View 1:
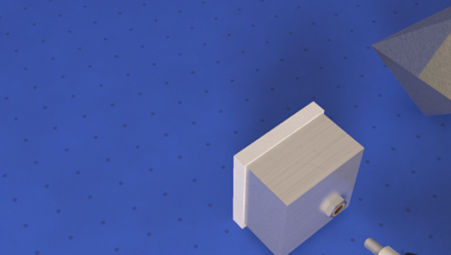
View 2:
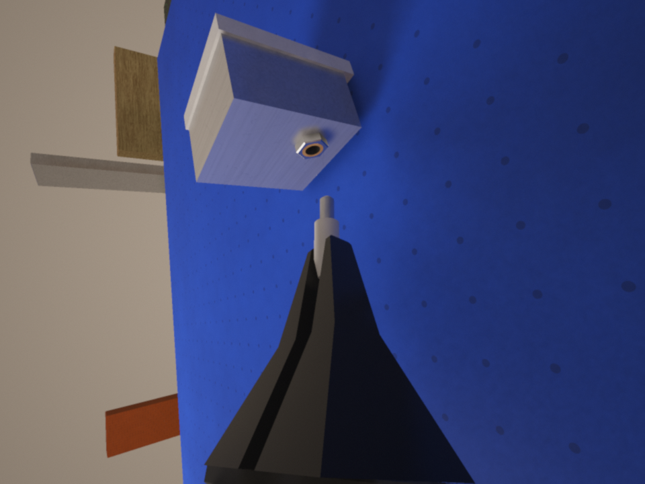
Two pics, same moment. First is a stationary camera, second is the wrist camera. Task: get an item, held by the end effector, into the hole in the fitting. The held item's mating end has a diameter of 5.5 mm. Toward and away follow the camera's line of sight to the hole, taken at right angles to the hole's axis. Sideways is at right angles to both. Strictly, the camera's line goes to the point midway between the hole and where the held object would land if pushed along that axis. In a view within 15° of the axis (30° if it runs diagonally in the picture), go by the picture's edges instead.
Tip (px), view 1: (366, 241)
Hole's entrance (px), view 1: (338, 209)
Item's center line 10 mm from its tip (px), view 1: (382, 252)
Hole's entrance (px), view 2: (312, 150)
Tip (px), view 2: (326, 198)
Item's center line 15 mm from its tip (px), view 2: (326, 233)
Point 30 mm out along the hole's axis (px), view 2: (331, 217)
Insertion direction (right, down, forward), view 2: [-0.23, -0.92, 0.32]
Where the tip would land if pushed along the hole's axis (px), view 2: (314, 152)
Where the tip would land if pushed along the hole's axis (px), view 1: (336, 212)
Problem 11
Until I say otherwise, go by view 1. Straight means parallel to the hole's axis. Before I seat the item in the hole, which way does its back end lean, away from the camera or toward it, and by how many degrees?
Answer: Toward the camera, by 14 degrees.
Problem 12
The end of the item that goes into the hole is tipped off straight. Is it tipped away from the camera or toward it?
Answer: away
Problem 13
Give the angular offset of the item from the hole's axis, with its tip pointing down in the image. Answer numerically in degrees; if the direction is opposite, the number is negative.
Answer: +5
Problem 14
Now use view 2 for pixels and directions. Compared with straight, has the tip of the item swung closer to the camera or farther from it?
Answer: farther
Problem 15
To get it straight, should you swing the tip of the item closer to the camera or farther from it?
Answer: closer
